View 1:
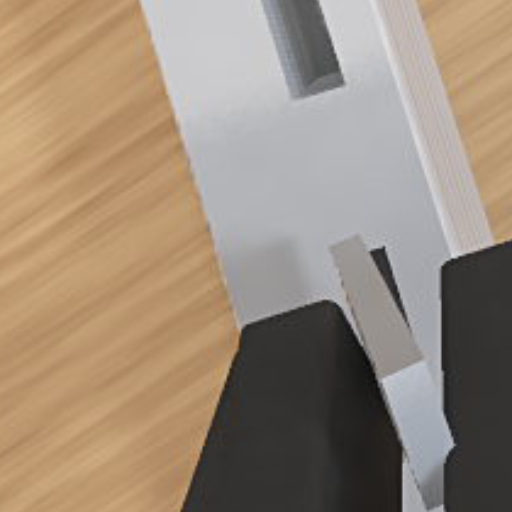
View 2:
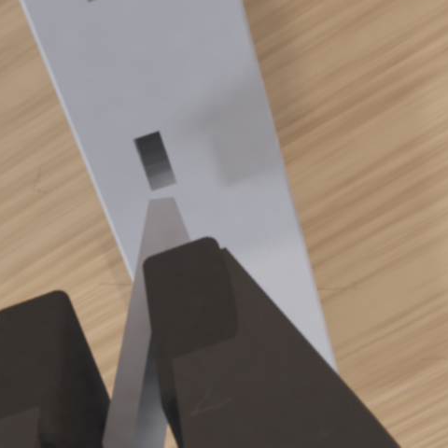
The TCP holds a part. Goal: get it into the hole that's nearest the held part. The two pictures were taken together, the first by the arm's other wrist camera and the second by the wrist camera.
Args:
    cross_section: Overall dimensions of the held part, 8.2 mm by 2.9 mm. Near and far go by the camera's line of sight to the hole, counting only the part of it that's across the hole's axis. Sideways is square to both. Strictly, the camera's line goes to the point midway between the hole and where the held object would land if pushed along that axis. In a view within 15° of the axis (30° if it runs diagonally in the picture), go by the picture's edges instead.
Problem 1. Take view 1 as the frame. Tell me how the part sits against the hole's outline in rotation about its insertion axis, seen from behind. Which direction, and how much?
Counterclockwise, 2 degrees
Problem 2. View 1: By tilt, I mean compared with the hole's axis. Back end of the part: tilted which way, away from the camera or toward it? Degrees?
Toward the camera, 15°
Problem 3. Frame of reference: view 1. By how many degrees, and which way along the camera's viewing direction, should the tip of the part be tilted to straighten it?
15° toward the camera
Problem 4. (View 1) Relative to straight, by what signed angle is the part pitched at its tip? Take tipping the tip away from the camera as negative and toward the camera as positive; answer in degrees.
-15°
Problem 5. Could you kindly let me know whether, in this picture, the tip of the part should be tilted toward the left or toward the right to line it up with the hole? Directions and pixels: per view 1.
The tip should be tilted toward the right.
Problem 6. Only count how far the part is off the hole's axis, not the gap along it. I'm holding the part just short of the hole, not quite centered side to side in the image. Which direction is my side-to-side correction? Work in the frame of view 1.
Rightward.
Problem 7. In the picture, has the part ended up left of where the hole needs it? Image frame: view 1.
Yes
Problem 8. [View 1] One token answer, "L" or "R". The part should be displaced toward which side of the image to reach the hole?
R
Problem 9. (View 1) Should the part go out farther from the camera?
Yes
